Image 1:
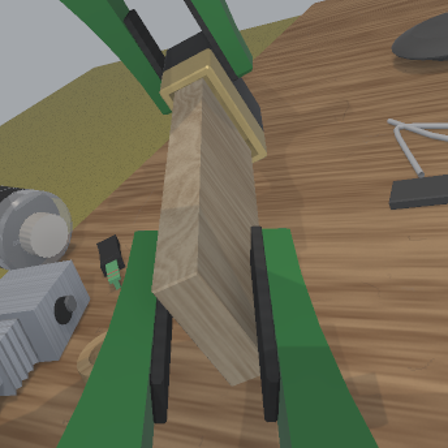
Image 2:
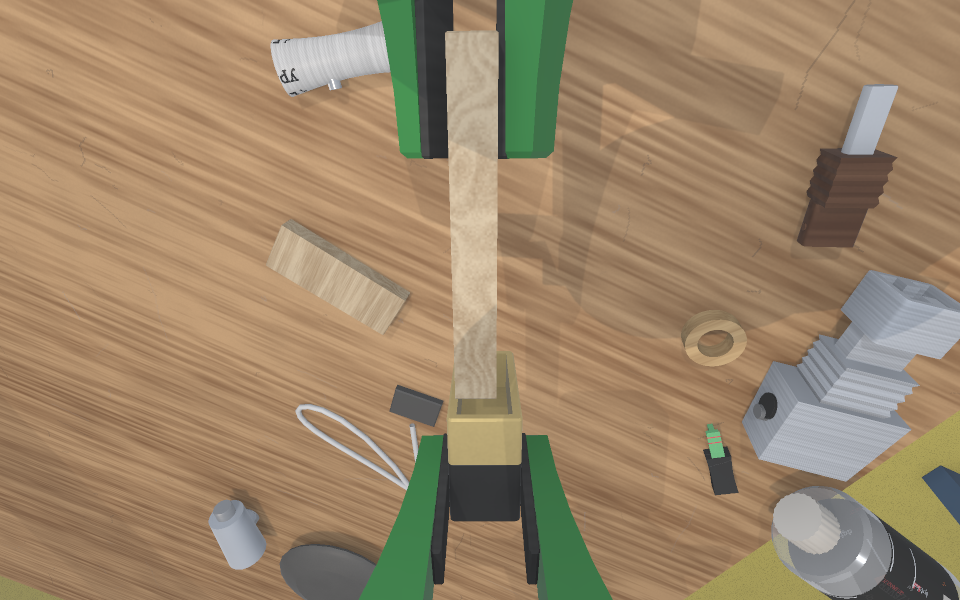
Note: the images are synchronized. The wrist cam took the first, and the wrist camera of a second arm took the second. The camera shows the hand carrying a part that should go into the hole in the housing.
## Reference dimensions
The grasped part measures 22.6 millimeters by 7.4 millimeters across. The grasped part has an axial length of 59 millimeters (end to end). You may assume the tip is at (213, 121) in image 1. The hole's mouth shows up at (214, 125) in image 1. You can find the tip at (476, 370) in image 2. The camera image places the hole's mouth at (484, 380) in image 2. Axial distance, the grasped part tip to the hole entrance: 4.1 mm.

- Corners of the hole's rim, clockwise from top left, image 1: (168, 94), (206, 74), (259, 154), (222, 172)
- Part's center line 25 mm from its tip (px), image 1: (214, 188)
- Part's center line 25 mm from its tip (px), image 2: (475, 250)
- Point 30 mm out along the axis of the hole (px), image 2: (483, 241)
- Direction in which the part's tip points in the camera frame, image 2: [0.01, 0.94, 0.33]
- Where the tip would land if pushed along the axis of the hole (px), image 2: (476, 388)
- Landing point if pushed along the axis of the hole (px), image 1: (213, 112)
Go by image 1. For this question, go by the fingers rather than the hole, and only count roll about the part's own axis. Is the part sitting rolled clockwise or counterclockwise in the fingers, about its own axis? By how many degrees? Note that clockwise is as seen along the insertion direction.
29 deg counterclockwise
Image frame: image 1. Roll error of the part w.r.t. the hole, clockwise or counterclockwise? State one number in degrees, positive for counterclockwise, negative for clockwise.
0
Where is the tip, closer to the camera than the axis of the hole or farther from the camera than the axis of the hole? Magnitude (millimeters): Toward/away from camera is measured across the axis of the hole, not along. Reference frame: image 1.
3.6 mm closer
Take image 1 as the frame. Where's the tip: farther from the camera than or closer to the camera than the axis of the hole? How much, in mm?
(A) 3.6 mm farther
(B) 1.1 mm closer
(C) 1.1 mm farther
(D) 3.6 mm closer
D
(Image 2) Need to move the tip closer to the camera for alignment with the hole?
No
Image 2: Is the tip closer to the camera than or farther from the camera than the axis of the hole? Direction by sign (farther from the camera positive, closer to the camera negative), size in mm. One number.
-3.2
